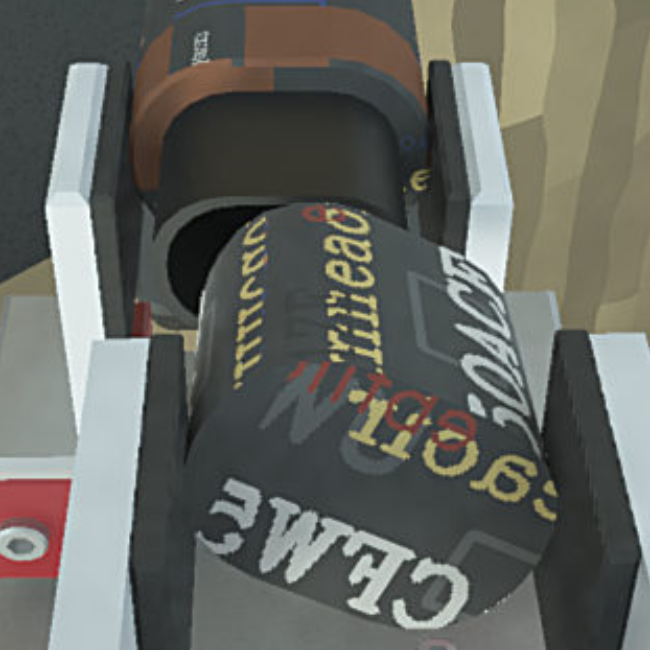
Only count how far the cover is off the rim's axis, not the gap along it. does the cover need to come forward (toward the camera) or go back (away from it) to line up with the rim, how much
back, 3.3 mm

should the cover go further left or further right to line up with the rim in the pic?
further left

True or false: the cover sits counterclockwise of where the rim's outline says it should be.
False.

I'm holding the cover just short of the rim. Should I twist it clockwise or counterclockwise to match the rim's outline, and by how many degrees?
Counterclockwise, 27 degrees.

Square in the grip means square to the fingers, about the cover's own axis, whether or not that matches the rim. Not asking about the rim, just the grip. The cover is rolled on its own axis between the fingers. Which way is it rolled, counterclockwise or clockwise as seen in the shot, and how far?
Clockwise, 27°

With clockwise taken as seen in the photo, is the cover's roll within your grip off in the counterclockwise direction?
No

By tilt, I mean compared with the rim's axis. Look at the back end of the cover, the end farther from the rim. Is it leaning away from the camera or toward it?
Toward it

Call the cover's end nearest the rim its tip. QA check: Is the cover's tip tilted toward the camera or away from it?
The tip is tilted 12° away from the camera.
